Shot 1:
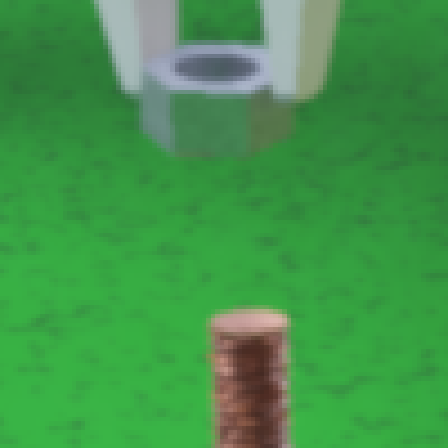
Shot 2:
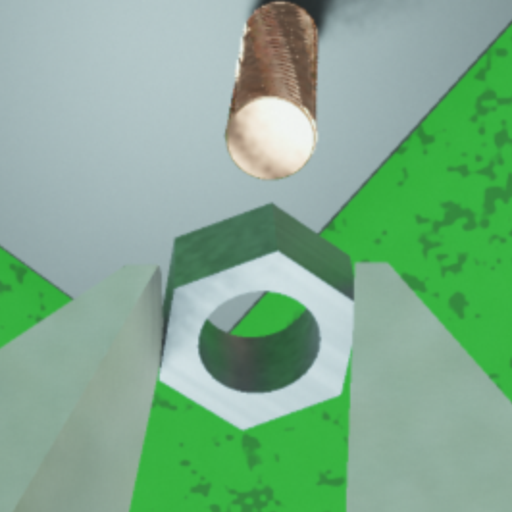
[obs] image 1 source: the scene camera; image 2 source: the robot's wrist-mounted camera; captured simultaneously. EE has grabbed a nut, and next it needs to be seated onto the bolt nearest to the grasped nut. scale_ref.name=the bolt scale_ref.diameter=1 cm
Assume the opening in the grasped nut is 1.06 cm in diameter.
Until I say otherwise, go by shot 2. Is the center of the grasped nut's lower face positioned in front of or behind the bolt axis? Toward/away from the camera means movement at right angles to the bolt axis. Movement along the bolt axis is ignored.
Behind
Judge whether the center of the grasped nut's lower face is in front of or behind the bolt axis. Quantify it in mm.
5.4 mm behind
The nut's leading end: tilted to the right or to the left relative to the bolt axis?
Left
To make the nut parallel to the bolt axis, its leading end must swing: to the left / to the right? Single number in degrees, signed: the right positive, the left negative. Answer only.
6
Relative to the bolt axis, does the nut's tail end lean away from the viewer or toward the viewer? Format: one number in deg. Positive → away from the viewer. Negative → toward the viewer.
7
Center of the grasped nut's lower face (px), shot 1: (217, 134)
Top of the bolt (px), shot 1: (247, 320)
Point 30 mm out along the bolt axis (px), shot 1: (239, 80)
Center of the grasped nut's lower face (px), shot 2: (254, 288)
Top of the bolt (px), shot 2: (270, 139)
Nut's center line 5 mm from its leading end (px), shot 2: (257, 319)
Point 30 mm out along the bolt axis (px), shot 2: (257, 260)
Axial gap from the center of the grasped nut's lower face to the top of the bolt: 24.4 mm
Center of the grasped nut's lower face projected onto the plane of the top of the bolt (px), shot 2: (265, 186)
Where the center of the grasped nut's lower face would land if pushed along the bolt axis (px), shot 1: (224, 329)
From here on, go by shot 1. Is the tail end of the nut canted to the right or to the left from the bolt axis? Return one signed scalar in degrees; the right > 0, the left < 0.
2
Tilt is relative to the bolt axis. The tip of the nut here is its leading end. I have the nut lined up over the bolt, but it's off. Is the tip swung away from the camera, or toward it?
Away from the camera.
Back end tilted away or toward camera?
toward
